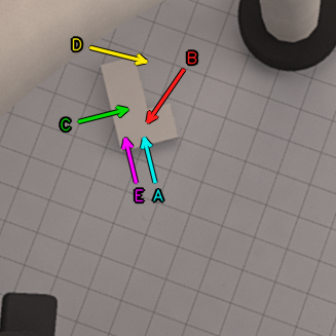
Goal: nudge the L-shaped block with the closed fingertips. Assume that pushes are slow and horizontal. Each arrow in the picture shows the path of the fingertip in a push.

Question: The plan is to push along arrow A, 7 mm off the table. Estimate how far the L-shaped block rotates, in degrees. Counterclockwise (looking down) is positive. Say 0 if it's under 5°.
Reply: 0
